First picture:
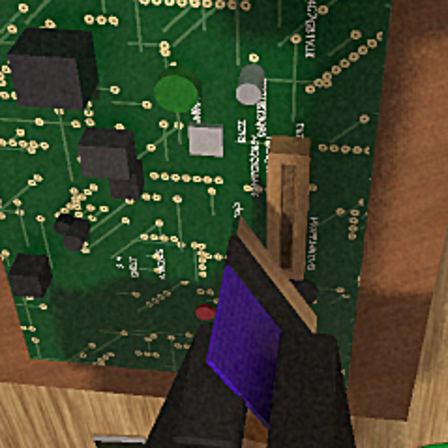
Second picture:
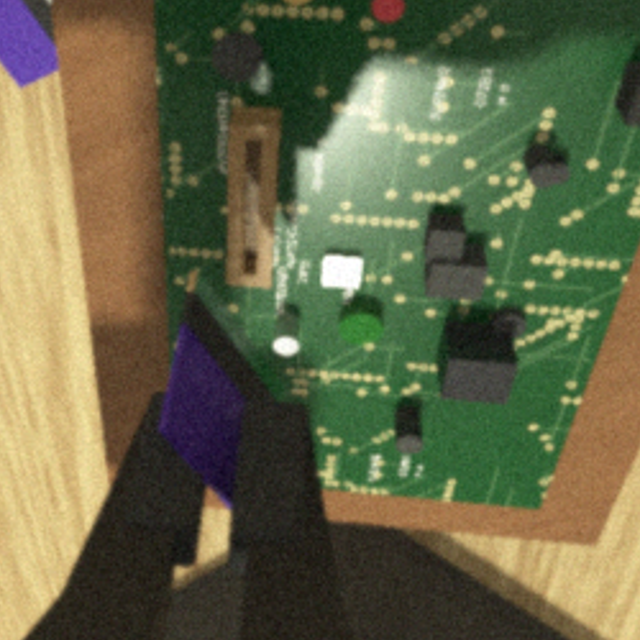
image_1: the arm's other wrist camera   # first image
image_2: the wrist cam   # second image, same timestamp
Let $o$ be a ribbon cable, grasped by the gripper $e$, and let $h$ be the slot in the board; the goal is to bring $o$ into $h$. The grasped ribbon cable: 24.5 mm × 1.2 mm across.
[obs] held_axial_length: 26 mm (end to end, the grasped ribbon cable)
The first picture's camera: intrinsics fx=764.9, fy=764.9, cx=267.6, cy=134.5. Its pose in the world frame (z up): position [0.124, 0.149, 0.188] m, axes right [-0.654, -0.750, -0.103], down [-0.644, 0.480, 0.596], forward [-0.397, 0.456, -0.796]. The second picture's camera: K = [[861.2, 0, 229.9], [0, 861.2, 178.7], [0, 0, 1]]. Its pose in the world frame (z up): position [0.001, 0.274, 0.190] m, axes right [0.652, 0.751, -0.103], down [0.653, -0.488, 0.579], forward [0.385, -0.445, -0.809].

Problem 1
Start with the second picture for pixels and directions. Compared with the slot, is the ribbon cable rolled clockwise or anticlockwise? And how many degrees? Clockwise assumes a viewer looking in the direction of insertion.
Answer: Anticlockwise, 30.2°

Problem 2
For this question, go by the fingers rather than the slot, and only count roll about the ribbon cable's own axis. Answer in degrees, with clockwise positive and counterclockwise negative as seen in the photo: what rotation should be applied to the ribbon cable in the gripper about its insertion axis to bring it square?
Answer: +30.2°

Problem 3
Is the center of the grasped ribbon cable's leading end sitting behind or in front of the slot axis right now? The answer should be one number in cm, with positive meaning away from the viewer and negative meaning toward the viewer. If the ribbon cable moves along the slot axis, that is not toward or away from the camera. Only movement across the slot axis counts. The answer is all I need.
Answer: 0.68
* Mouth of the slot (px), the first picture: (286, 220)
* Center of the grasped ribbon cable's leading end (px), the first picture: (277, 269)
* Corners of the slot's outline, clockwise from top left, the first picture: (282, 165), (294, 166), (290, 270), (279, 269)
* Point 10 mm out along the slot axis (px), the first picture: (281, 261)
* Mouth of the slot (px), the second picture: (251, 211)
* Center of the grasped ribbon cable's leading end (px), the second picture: (239, 331)
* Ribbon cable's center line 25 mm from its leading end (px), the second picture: (218, 487)
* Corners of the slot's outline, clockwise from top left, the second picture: (245, 140), (260, 141), (255, 275), (242, 274)
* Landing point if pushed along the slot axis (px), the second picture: (250, 246)
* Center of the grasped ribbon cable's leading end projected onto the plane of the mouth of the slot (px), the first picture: (287, 192)

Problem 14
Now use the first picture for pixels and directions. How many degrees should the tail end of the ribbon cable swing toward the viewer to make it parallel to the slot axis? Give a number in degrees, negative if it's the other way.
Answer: 0.0

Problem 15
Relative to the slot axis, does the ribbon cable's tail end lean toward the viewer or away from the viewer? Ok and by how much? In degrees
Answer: 0.0°
